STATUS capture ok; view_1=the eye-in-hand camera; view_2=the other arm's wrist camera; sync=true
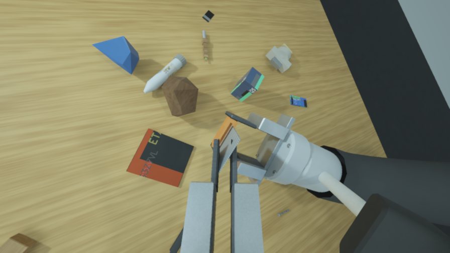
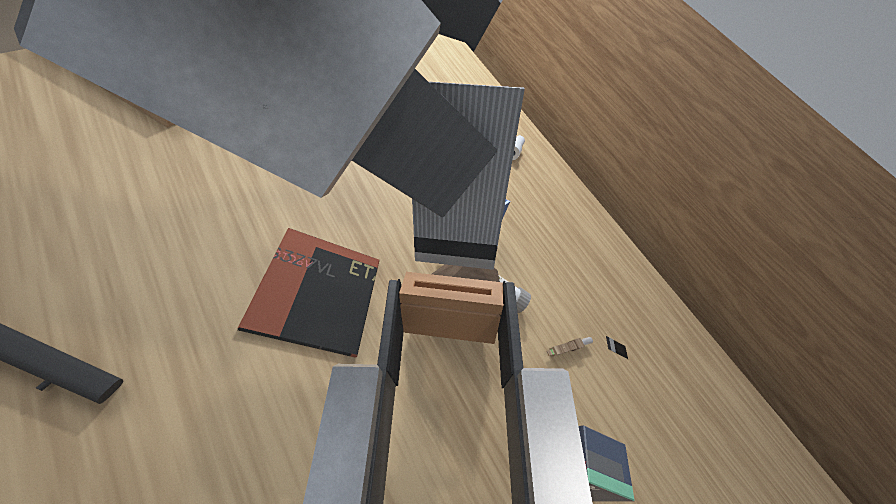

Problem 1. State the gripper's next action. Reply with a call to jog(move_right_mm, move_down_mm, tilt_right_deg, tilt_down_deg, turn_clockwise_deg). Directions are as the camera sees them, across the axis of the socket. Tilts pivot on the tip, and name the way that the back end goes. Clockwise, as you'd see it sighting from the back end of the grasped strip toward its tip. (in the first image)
jog(0.0, 0.1, 0, 0, 0)
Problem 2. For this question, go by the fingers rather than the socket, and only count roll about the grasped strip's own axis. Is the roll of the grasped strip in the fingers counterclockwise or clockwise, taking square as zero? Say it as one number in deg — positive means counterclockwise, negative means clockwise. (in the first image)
-29.6
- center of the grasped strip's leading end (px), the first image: (225, 136)
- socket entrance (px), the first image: (224, 134)
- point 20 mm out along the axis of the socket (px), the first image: (225, 139)
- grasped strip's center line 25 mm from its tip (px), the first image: (226, 143)
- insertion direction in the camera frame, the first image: [-0.05, -0.16, 0.99]
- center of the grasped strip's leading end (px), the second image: (454, 264)
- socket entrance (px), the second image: (452, 287)
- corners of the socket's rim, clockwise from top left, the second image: (415, 280), (491, 289), (491, 294), (413, 285)
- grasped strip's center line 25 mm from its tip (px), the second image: (458, 197)
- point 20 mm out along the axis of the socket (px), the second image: (455, 243)
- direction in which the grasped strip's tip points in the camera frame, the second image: [-0.03, 0.76, 0.65]
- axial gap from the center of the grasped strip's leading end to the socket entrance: 11 mm
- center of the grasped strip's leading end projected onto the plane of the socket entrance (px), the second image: (452, 287)
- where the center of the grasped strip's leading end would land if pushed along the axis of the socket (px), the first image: (224, 134)
